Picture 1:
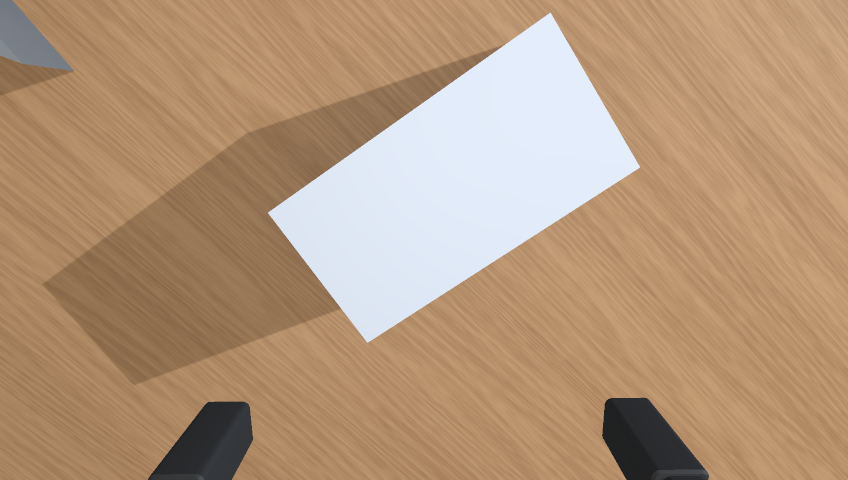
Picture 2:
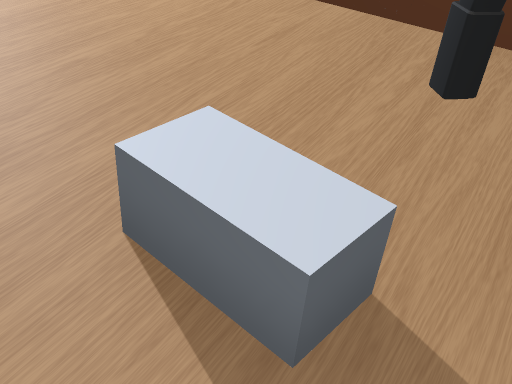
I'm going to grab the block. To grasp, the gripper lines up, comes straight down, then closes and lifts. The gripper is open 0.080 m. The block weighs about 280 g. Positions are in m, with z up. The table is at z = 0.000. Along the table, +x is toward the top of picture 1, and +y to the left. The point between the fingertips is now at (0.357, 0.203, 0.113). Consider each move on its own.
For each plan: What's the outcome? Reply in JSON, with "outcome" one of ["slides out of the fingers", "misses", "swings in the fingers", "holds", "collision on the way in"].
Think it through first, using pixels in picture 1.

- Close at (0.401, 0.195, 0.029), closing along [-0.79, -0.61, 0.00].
Open fingertips: (381, 94) and (511, 265)
Their height above the table: 0.029 m
Way in: clear.
The fingers overlap it by 0.022 m from their tips.
Width at the pads: 0.056 m
Once gripped, the pads press on it head-on.
Weight: about 280 g
Center of mass: (448, 181), 0.001 m horizontally from the middle of where it's gripped
The pads can hold that.
Answer: {"outcome": "holds"}

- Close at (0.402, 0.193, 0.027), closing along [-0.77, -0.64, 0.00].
Open fingertips: (383, 95) and (518, 259)
Their height above the table: 0.027 m
Way in: clear.
The fingers overlap it by 0.023 m from their tips.
Width at the pads: 0.056 m
Once gripped, the pads press on it about 5° from head-on.
Weight: about 280 g
Center of mass: (448, 181), 0.002 m horizontally from the middle of where it's gripped
The pads can hold that.
Answer: {"outcome": "holds"}

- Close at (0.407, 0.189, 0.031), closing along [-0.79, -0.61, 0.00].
Open fingertips: (395, 77) and (526, 252)
Their height above the table: 0.031 m
Way in: clear.
The fingers overlap it by 0.020 m from their tips.
Width at the pads: 0.056 m
Once gripped, the pads press on it head-on.
Weight: about 280 g
Center of mass: (448, 181), 0.008 m horizontally from the middle of where it's gripped
The pads can hold that.
Answer: {"outcome": "holds"}

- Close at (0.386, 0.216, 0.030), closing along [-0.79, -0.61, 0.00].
Open fingertips: (323, 139) and (455, 303)
Their height above the table: 0.030 m
Way in: clear.
The fingers overlap it by 0.021 m from their tips.
Width at the pads: 0.056 m
Once gripped, the pads press on it head-on.
Weight: about 280 g
Center of mass: (448, 181), 0.027 m horizontally from the middle of where it's gripped
The pads can hold that.
Answer: {"outcome": "holds"}

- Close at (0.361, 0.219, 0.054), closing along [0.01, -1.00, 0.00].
Open fingertips: (262, 310) and (496, 308)
Their height above the table: 0.054 m
Way in: clear.
Between the pads: nothing. They close 0.003 m short of it.
Answer: {"outcome": "misses"}

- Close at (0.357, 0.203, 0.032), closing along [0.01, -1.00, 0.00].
Open fingertips: (322, 299) and (529, 297)
Their height above the table: 0.032 m
Way in: clear.
The fingers overlap it by 0.019 m from their tips.
They meet a corner or a slope.
That's too steep for friction to hold.
Answer: {"outcome": "slides out of the fingers"}

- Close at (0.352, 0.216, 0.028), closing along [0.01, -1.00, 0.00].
Open fingertips: (291, 309) and (493, 307)
Their height above the table: 0.028 m
Way in: clear.
The fingers overlap it by 0.022 m from their tips.
They meet a corner or a slope.
That's too steep for friction to hold.
Answer: {"outcome": "slides out of the fingers"}

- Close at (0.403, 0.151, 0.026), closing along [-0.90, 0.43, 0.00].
Open fingertips: (515, 271) and (618, 77)
Their height above the table: 0.026 m
Way in: clear.
The fingers overlap it by 0.024 m from their tips.
They meet a corner or a slope.
That's too steep for friction to hold.
Answer: {"outcome": "slides out of the fingers"}
